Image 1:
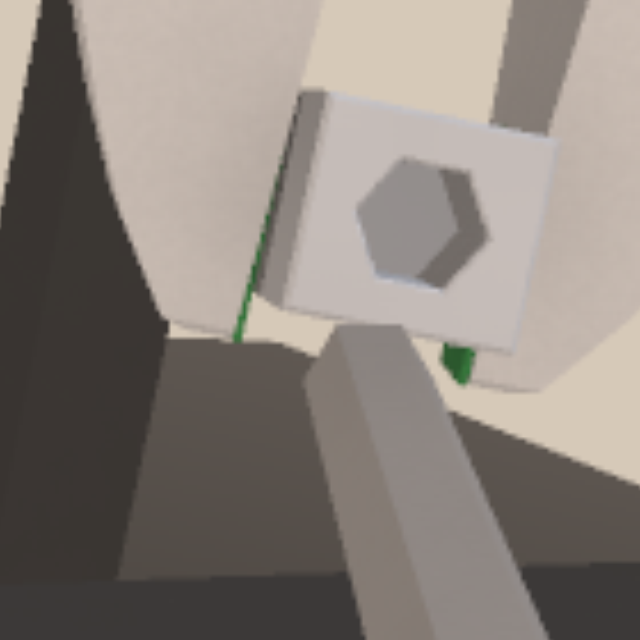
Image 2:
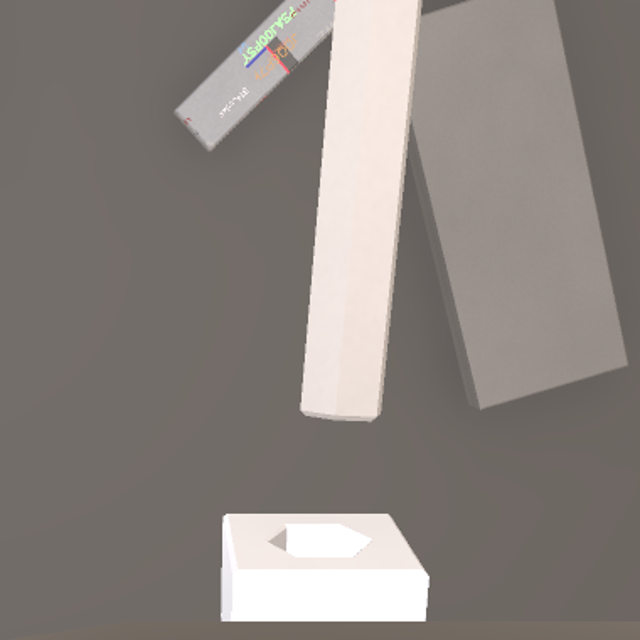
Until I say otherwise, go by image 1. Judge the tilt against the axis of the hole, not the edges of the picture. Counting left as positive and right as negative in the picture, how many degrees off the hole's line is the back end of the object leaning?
5°

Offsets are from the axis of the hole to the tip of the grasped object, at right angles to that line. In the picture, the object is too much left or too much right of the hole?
Too much left

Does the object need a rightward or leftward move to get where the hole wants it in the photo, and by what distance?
Rightward, 4.7 mm

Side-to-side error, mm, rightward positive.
-4.7 mm

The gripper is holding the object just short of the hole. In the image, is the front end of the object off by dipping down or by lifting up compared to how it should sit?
up

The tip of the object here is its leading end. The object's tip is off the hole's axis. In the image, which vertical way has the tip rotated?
Up

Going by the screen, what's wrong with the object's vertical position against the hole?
It's low

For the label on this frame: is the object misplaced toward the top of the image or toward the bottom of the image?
Bottom

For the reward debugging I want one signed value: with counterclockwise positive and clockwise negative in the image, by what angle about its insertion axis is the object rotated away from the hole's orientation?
13°

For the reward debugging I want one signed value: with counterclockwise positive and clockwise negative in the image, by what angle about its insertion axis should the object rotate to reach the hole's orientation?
-13°

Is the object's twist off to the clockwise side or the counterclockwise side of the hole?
counterclockwise
